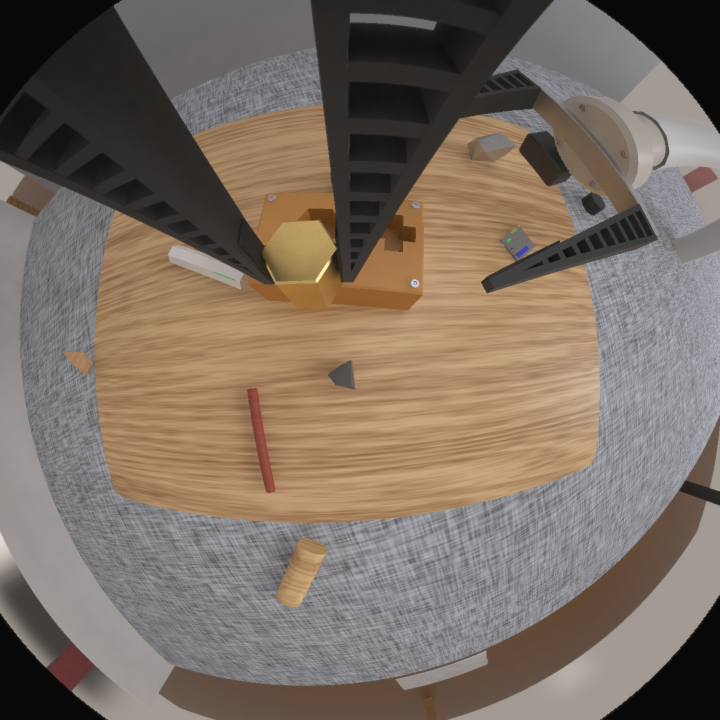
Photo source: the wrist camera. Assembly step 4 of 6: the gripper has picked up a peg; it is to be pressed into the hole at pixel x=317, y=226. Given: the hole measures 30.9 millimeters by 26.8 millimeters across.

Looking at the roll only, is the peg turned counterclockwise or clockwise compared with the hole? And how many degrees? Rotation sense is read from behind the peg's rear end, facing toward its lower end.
counterclockwise, 4°

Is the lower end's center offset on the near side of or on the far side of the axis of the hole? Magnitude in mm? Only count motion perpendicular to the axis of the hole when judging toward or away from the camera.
near side, 42 mm

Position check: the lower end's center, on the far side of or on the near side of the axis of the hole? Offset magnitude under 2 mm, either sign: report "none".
near side

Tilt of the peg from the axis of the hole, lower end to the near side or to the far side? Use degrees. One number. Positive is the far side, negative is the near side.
0
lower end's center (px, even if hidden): (314, 284)
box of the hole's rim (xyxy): [293, 208, 341, 246]
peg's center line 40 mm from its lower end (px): (298, 251)
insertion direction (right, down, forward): [-0.01, 0.01, 1.00]
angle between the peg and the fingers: 0°
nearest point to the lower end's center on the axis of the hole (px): (313, 211)
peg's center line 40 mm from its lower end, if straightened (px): (298, 251)
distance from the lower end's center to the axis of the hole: 43 mm
